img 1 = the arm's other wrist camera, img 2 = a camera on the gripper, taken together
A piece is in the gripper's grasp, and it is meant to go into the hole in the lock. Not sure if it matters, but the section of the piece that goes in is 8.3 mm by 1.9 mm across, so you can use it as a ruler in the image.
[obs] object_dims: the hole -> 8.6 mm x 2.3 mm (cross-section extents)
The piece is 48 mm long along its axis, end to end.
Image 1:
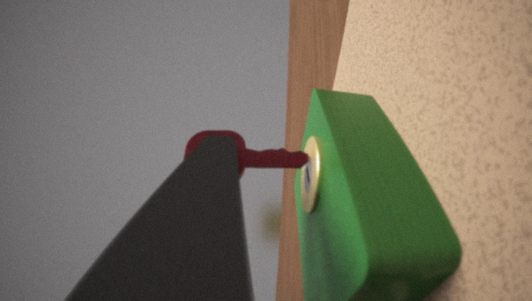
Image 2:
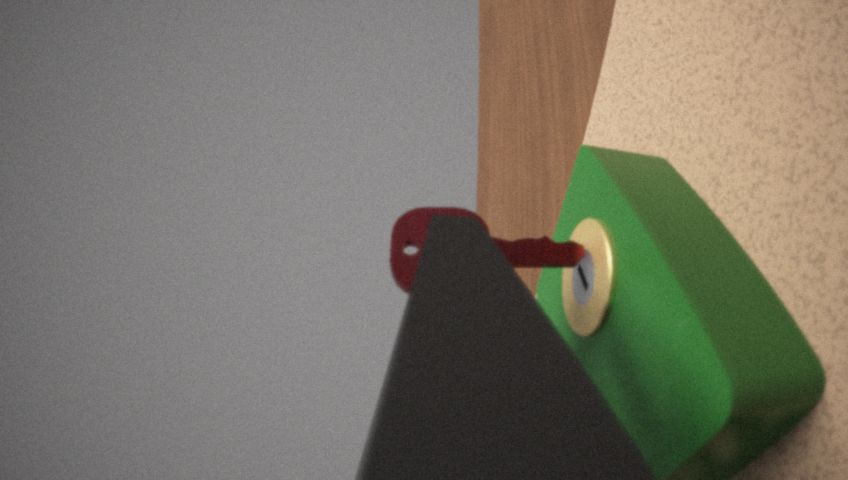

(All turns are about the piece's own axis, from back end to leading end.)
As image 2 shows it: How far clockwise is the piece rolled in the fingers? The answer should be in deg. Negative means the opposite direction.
20
